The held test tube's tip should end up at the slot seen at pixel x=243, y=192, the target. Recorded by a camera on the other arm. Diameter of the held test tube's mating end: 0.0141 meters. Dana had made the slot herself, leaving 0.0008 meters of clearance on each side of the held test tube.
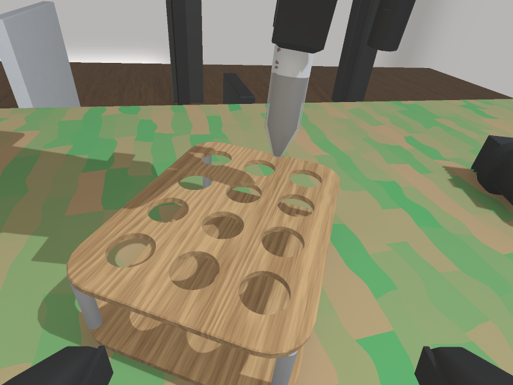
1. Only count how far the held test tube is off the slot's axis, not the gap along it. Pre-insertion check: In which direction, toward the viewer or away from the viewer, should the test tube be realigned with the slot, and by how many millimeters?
Toward the viewer, 6 mm

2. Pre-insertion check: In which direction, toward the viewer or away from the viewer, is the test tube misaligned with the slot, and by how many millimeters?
Away from the viewer, 6 mm

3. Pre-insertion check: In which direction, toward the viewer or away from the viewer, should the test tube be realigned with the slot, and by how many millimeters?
Toward the viewer, 6 mm

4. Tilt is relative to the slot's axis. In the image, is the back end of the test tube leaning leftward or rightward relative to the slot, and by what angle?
Rightward, 2°

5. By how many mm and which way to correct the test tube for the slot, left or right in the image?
13 mm left

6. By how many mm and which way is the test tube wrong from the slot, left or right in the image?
13 mm right

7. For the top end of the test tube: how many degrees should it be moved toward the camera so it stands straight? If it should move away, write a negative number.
+5°

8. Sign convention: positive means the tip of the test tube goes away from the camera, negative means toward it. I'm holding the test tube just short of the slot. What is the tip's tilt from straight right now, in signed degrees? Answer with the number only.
-5
